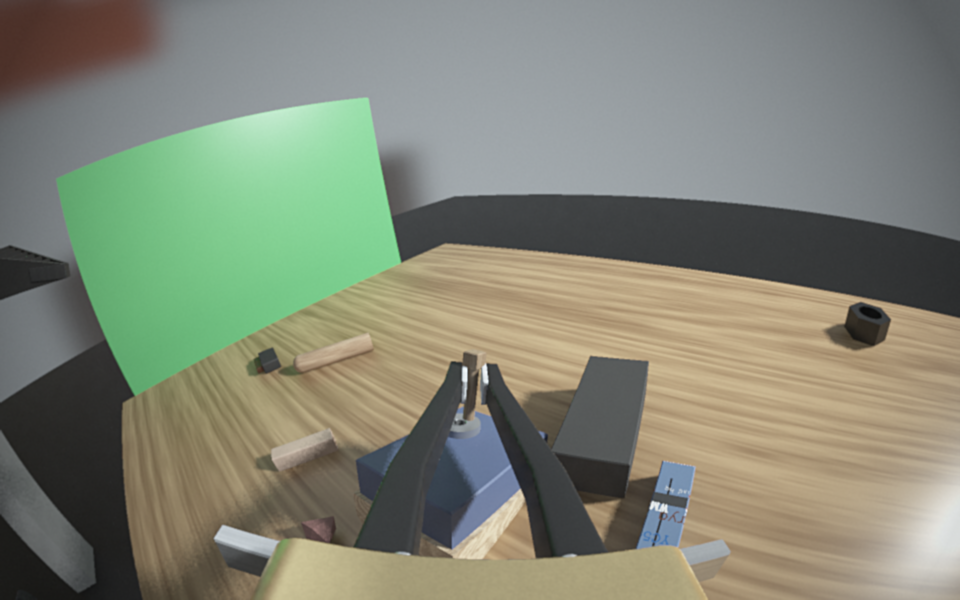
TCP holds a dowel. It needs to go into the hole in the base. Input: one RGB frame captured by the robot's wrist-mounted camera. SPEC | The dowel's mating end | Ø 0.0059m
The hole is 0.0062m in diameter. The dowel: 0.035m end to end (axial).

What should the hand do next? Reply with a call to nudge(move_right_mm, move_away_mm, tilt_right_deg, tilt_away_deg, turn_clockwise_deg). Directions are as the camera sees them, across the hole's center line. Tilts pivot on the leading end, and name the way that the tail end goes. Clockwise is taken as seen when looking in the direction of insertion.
nudge(-4.2, 2.9, -4, -4, 0)
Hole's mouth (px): (460, 422)
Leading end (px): (468, 418)
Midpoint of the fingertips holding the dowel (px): (473, 373)
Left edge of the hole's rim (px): (453, 422)
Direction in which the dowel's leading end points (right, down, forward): [-0.10, 0.99, 0.09]
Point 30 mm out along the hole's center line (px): (460, 367)

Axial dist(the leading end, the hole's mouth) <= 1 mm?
No
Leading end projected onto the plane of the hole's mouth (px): (468, 424)
